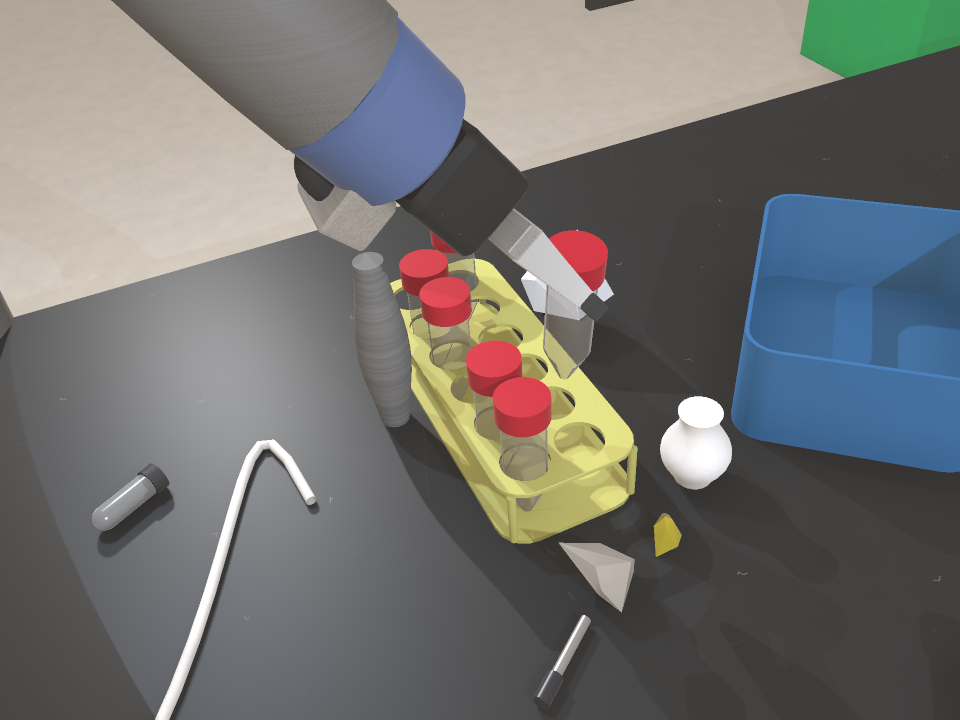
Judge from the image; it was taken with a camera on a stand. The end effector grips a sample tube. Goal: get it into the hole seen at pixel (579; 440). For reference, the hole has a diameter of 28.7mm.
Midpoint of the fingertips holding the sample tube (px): (578, 294)
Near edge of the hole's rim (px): (579, 458)
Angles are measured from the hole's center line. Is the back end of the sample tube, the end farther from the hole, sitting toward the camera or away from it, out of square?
Toward the camera
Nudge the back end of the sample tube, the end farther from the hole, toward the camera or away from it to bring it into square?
Away from it
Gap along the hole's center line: 39 mm
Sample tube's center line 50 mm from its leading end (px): (570, 309)
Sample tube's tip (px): (564, 375)
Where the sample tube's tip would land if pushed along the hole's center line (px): (564, 426)
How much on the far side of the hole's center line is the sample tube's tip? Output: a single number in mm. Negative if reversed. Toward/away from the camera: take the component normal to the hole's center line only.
11
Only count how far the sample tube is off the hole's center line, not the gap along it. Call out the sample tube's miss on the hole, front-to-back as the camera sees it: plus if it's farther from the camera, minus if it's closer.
+11 mm
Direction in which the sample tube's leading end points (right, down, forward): [0.01, 0.67, 0.74]
